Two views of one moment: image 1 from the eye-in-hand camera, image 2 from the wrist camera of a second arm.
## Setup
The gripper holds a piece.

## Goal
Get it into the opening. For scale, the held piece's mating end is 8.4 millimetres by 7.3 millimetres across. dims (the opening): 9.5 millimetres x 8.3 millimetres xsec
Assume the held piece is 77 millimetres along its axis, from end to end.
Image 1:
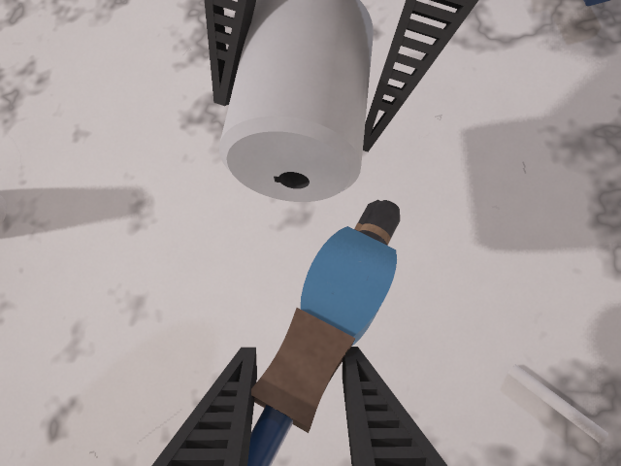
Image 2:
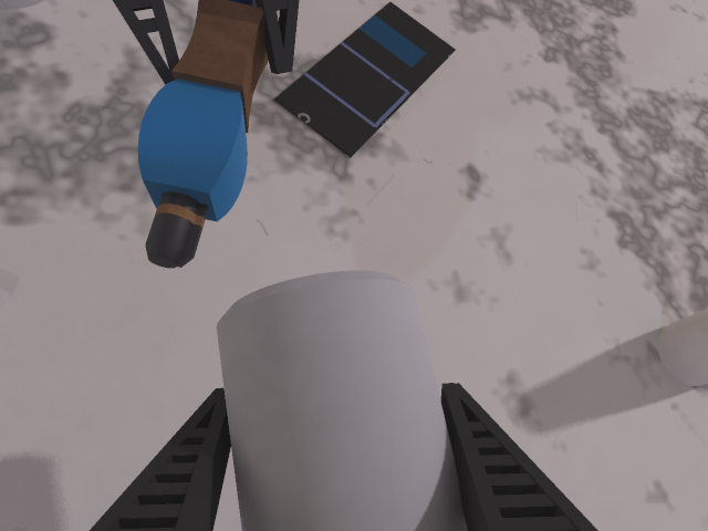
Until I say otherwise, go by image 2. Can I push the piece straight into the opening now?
No. Tilt the piece's rear end 21 deg left, pivoting on its tip. Roll it 6 deg counterclockwise, as seen from its rear end. Shift the piece 24.6 mm right and 8.7 mm away from the camera. Then push it straight in.
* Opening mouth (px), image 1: (293,180)
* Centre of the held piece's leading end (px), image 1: (390,206)
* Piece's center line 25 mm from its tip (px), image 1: (342,295)
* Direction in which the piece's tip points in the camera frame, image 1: [0.47, -0.80, 0.37]
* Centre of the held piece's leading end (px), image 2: (162,262)
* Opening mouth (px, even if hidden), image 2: (307,308)
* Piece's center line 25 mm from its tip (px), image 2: (200,143)
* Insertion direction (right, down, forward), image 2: [0.19, 0.93, -0.30]
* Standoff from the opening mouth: 9.8 mm
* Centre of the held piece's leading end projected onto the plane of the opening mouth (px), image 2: (167,316)
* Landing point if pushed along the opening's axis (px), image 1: (392,171)
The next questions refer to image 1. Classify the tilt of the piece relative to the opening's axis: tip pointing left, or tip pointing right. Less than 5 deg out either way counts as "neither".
Right
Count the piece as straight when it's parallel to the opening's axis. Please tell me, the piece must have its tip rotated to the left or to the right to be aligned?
To the left.
